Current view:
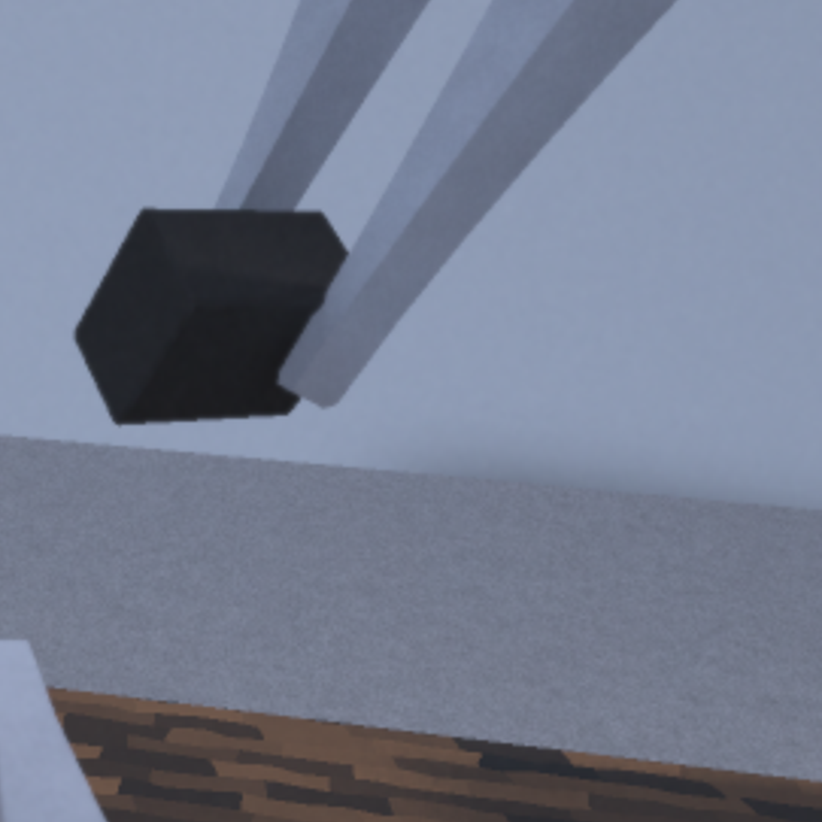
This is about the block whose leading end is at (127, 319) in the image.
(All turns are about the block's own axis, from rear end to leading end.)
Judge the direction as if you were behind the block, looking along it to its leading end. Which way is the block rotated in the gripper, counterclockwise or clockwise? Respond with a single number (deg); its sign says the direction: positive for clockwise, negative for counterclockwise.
-30

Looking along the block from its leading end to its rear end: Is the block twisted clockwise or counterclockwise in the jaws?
Clockwise

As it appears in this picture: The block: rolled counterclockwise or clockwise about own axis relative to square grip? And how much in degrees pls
Clockwise, 30 degrees

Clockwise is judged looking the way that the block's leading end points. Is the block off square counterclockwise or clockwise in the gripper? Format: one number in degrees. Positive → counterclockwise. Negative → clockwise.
+30
